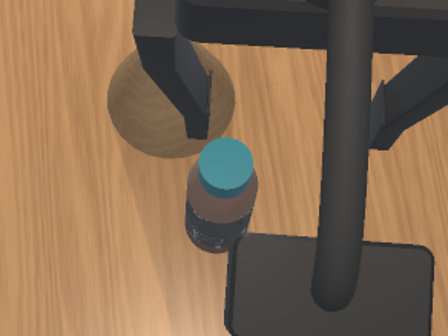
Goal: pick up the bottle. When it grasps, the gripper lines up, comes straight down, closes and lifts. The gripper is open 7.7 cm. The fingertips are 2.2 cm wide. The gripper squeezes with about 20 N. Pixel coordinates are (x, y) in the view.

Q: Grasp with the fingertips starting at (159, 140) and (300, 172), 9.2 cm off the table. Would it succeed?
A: Yes.
